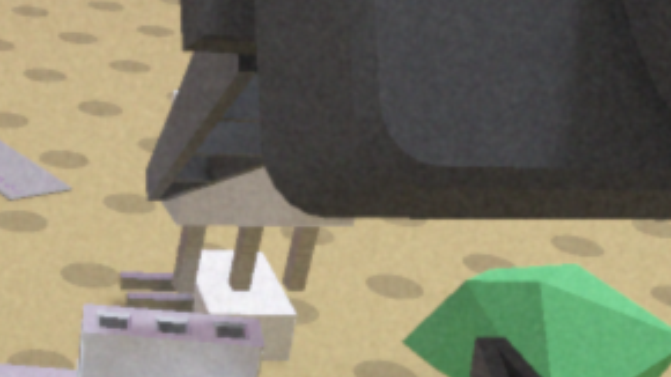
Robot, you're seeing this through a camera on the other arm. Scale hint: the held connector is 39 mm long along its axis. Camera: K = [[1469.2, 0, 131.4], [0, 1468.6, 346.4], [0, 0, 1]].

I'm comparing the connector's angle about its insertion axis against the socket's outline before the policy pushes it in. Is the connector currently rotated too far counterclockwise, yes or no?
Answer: Yes.
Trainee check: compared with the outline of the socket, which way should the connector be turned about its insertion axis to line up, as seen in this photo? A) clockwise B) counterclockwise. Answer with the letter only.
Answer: A
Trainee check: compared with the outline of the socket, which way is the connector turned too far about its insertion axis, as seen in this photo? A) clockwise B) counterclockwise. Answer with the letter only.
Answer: B
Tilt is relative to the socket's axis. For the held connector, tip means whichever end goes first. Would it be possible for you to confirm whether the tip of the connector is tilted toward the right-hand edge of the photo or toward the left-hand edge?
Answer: It is tilted toward the left-hand edge.
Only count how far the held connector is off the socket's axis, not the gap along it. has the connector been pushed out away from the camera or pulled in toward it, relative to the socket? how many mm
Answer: pushed out away from the camera, 2.4 mm
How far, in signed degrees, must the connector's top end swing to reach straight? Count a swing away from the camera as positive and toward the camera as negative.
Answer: +2.3°
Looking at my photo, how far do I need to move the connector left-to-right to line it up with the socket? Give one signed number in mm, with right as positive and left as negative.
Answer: -12.1 mm
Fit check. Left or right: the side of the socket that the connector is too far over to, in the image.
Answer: Right
